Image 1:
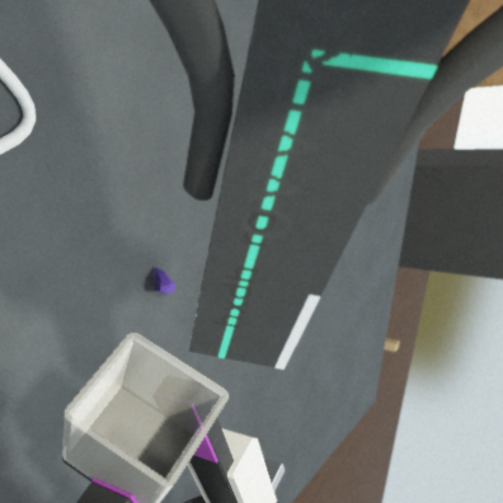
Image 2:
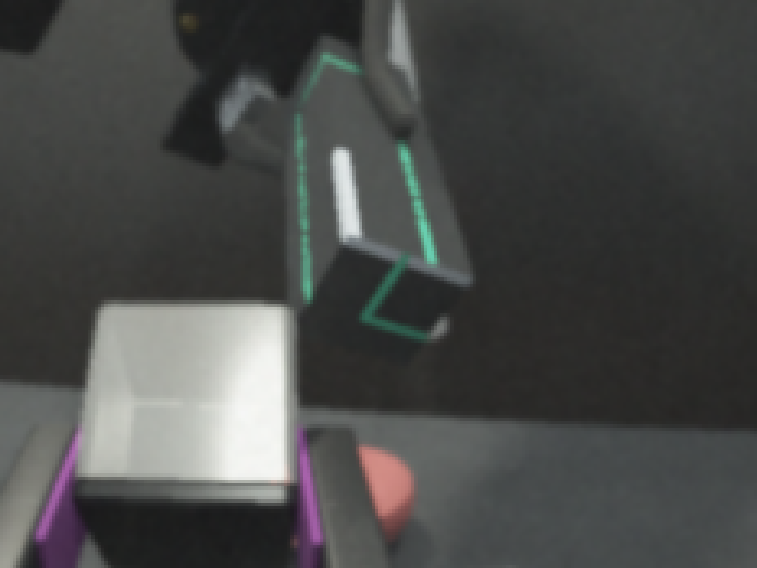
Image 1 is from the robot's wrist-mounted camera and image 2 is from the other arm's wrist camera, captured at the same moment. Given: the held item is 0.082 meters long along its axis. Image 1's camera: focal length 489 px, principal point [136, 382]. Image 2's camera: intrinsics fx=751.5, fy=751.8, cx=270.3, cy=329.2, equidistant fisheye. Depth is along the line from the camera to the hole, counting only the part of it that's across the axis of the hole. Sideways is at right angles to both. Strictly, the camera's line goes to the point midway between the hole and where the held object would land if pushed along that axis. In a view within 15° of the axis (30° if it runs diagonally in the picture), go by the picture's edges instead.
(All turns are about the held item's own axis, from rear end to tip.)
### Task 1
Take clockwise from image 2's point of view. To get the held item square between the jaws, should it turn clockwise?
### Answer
yes
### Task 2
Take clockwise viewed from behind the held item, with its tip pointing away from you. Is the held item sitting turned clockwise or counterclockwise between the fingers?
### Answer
clockwise
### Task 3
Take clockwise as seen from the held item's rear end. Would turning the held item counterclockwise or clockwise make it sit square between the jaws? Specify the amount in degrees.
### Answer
counterclockwise, 11°
